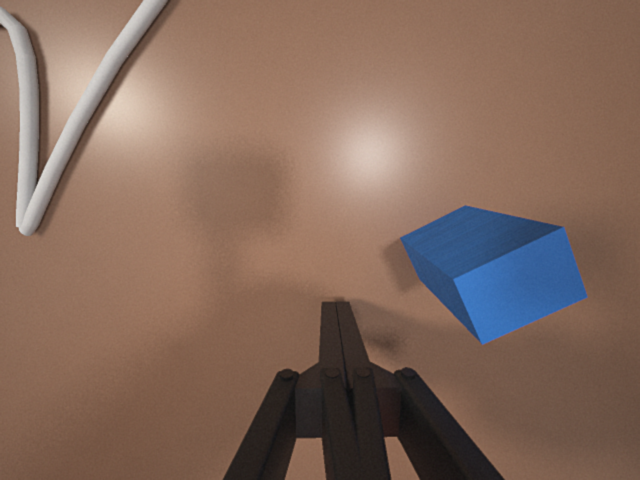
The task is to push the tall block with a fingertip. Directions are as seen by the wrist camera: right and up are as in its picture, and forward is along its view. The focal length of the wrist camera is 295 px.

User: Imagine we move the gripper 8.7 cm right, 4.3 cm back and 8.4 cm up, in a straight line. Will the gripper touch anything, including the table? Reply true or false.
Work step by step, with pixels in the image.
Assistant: Path of the gripper's tip: (335, 318) to (557, 136)
Height above the table: 1.0 cm to 3.5 cm
After 3.3 cm, a finger hits the tall block at (464, 303).
Answer: true

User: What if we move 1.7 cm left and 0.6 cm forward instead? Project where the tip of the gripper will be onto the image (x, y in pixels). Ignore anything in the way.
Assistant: (304, 315)
